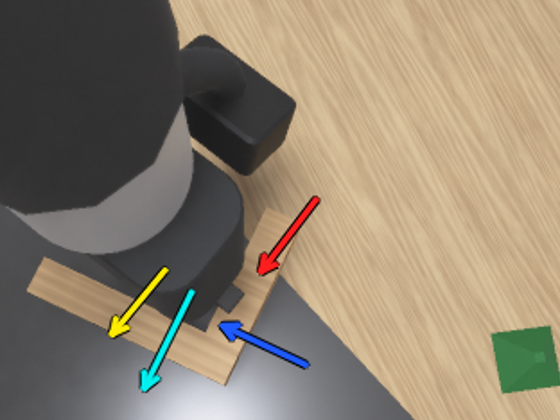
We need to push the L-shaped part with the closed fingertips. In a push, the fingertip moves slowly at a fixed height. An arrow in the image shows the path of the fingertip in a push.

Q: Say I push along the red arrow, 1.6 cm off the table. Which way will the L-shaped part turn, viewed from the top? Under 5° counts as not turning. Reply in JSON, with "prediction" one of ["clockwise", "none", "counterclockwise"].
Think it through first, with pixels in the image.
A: The push goes from [316, 199] to [261, 271].
In the image, it goes mostly down.
The center of mass is at [183, 307].
The push's line passes right of the center of mass.
Pushing down, right of the center of mass, turns it clockwise.
Answer: {"prediction": "clockwise"}
